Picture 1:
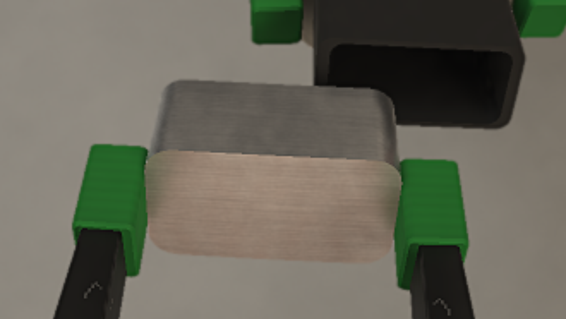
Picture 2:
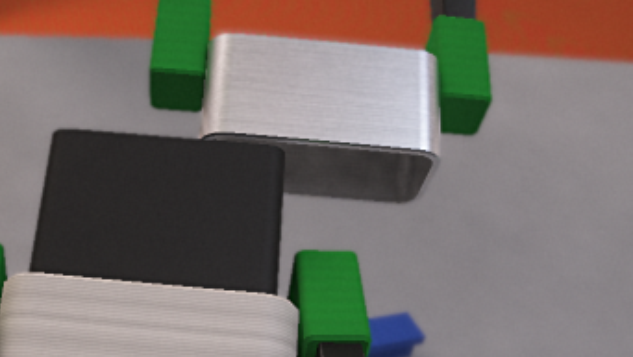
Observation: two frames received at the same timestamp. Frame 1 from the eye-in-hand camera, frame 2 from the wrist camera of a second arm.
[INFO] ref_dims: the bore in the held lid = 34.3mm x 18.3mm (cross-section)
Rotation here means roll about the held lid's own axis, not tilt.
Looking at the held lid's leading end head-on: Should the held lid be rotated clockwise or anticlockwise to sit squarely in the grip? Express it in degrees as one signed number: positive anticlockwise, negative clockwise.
0

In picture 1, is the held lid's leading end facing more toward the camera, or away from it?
away
